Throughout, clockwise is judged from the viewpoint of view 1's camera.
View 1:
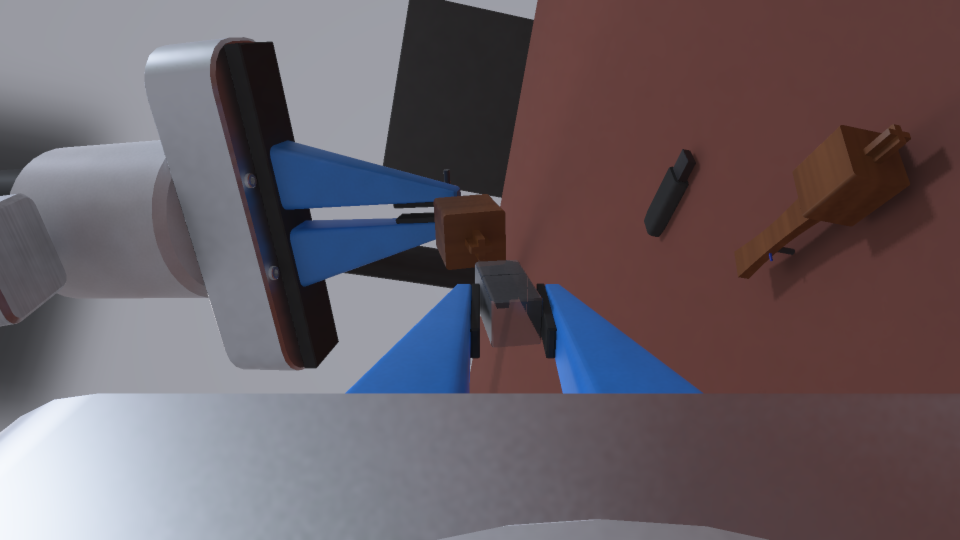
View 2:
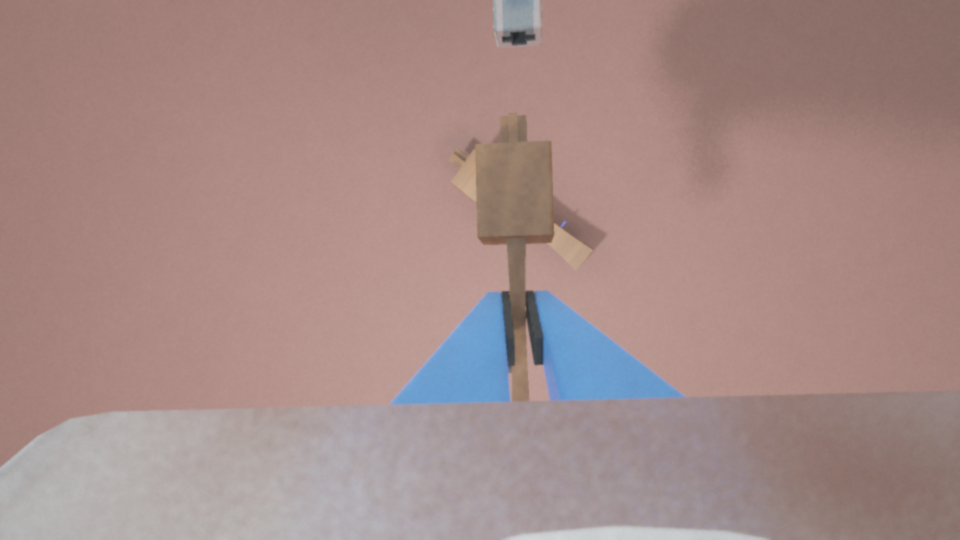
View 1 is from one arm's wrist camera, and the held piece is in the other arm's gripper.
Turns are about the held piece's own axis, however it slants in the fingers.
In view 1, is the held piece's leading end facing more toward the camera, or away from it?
Toward
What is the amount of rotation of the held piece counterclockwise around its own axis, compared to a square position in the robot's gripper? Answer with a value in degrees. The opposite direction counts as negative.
-4.0
